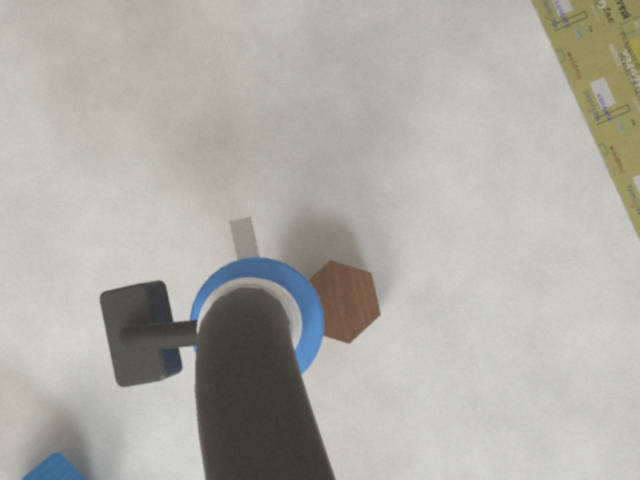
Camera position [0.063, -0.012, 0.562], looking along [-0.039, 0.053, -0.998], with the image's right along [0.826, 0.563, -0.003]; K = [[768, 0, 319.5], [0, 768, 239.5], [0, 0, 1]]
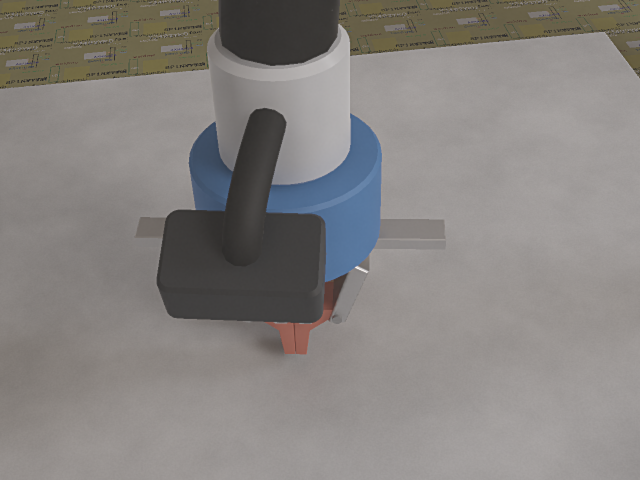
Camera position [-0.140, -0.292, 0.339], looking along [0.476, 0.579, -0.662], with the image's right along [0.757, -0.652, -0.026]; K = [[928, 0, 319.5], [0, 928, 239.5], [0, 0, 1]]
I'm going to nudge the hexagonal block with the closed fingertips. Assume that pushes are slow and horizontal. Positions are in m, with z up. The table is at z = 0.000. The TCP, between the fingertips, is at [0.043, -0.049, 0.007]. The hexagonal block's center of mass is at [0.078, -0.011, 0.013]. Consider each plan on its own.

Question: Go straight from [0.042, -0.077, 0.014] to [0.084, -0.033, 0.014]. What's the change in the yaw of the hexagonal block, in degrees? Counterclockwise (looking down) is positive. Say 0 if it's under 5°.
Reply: 15

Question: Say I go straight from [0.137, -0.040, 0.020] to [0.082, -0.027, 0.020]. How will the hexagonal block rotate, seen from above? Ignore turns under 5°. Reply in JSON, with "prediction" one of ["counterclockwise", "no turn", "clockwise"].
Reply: {"prediction": "clockwise"}

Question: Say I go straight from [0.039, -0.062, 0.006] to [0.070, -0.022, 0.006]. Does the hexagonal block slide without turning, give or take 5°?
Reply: Yes.

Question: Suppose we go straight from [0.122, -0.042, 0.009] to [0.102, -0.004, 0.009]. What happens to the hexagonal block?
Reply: It slides, and turns counterclockwise by about 30° (seen from above).

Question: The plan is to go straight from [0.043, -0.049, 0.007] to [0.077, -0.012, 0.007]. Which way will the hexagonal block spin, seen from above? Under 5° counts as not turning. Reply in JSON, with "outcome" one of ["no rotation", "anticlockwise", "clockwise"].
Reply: {"outcome": "no rotation"}

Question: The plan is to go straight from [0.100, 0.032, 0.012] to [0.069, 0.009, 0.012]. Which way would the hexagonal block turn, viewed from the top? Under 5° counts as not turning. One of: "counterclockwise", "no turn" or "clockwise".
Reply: counterclockwise

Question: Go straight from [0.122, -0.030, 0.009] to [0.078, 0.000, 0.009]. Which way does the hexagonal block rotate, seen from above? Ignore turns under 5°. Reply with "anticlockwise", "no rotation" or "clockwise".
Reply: anticlockwise

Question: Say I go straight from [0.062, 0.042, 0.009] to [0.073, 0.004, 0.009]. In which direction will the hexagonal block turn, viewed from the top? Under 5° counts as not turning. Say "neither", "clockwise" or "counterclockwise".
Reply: neither

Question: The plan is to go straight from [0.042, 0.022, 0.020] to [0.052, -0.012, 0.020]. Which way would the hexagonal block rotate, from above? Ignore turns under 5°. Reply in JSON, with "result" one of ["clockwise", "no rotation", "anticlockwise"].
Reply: {"result": "anticlockwise"}
